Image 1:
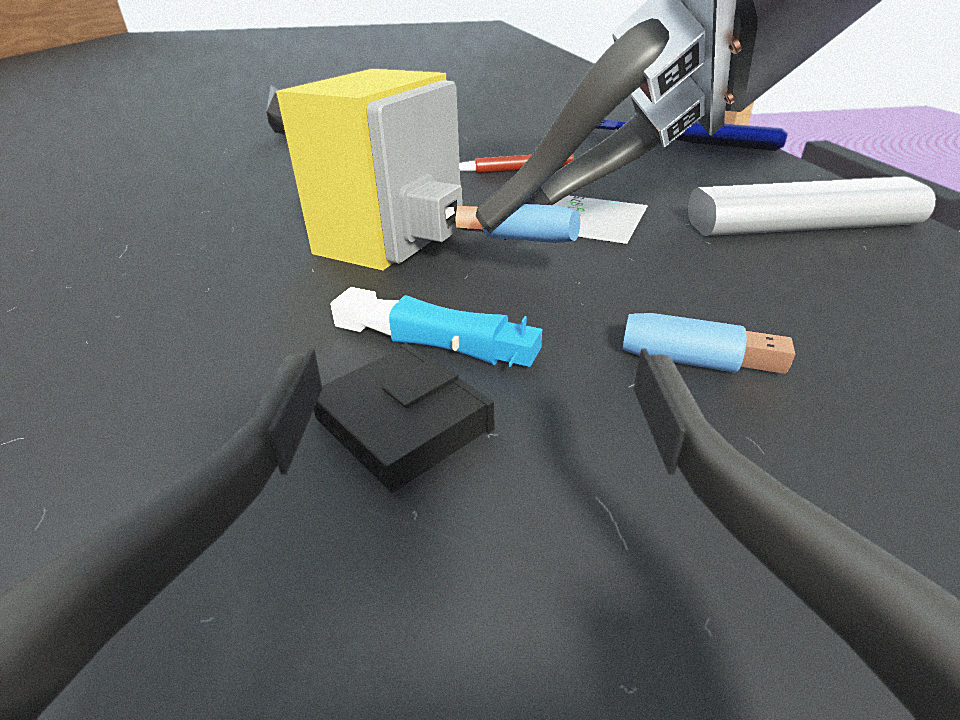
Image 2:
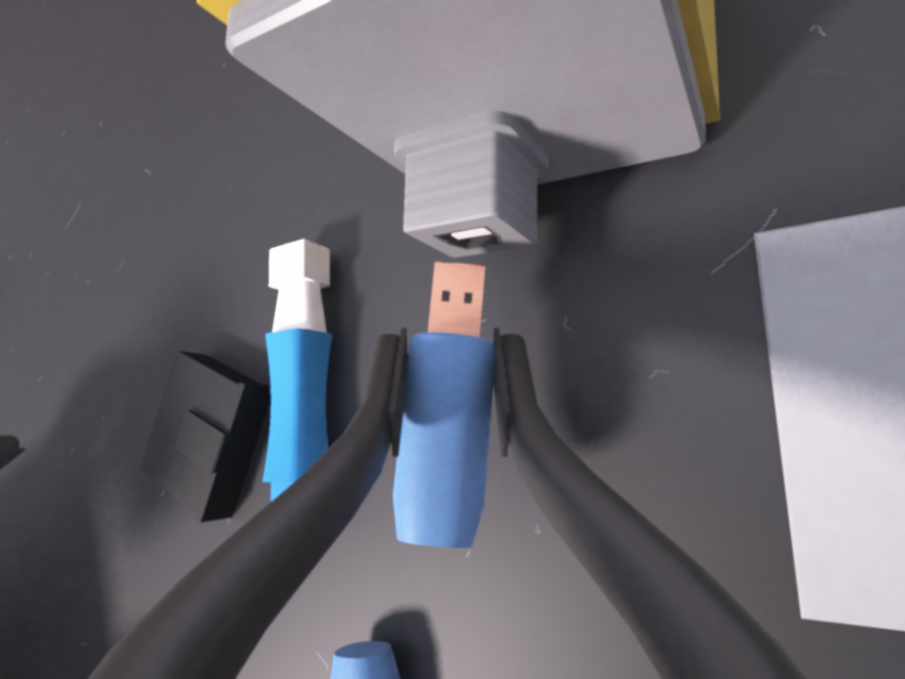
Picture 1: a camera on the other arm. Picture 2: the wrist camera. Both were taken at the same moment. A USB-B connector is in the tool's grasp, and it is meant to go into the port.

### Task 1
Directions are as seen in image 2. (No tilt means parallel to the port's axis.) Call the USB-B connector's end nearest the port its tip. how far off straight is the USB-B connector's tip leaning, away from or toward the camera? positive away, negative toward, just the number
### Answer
+5°
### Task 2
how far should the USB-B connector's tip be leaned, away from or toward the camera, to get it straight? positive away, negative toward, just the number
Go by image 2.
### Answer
-5°
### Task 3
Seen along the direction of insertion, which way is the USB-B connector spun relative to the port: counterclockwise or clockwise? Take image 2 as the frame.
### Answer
It's spun clockwise.
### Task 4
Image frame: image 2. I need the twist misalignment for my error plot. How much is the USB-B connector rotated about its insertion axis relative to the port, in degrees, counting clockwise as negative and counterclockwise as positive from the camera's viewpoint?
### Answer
-30°
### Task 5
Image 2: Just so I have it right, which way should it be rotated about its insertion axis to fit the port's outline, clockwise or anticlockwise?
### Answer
Anticlockwise
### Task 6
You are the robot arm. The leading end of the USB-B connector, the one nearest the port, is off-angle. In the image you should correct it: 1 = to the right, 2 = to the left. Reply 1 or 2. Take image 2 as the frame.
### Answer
2
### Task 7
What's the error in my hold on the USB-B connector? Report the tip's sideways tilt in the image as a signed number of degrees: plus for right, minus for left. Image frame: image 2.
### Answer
4°
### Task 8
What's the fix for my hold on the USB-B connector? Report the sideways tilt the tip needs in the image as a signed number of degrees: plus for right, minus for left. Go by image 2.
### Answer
-4°
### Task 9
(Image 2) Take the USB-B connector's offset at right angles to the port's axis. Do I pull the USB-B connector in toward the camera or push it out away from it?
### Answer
Pull it in toward the camera, 1.3 mm.
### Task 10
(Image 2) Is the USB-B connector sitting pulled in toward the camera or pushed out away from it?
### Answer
Pushed out away from the camera, 1.3 mm.
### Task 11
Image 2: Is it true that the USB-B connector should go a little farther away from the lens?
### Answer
No
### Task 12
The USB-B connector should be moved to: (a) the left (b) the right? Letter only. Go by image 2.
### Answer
b
